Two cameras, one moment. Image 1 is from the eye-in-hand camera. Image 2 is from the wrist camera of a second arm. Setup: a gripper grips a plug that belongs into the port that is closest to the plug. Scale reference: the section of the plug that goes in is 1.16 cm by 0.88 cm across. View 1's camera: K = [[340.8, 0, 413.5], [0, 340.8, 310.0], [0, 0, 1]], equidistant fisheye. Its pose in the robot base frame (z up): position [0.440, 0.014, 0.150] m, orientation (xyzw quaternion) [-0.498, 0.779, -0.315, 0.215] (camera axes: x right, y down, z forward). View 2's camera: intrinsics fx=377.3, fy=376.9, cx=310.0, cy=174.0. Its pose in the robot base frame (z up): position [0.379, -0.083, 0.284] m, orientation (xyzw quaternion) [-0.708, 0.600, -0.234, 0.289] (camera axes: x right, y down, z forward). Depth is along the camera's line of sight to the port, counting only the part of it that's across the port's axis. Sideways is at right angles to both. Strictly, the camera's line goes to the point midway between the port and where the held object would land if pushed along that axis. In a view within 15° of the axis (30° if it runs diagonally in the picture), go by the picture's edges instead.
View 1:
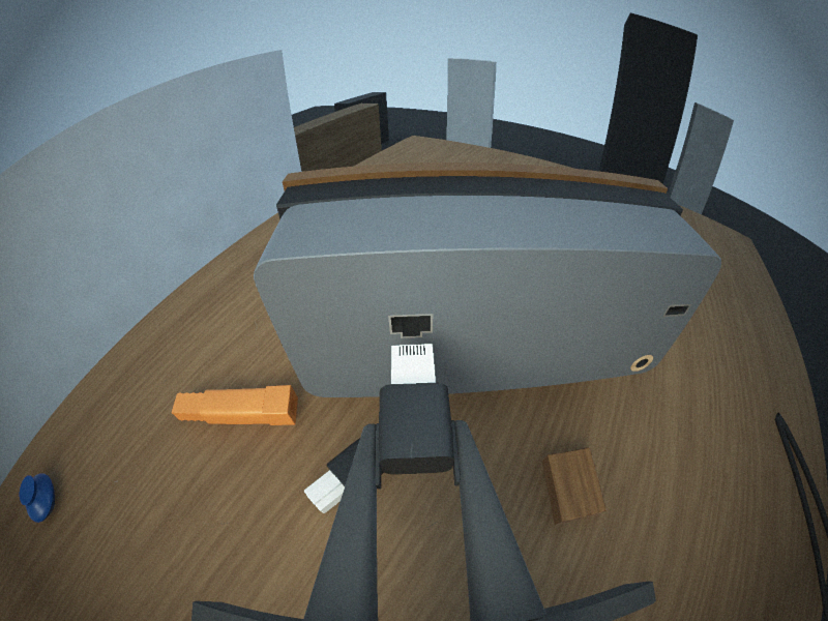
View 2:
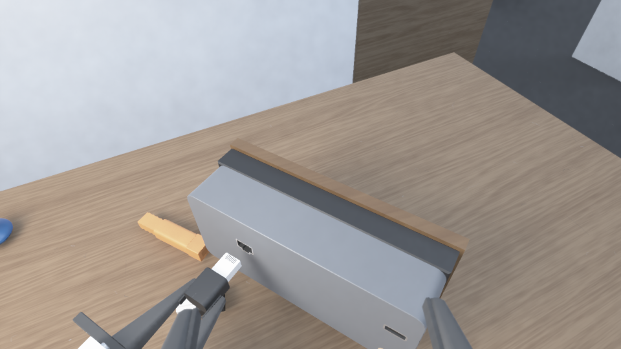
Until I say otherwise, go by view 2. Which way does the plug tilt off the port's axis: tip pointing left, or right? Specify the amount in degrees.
0°
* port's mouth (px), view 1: (411, 324)
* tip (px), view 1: (412, 351)
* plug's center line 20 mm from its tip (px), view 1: (414, 411)
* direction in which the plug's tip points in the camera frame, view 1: [-0.04, -0.71, 0.71]
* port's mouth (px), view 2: (244, 246)
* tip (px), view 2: (234, 259)
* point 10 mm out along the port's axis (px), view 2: (235, 258)
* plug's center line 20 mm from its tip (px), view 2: (213, 283)
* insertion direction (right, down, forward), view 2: [0.53, -0.62, 0.58]
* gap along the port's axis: 11 mm
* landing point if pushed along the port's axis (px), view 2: (244, 246)
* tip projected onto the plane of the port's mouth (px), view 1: (411, 324)
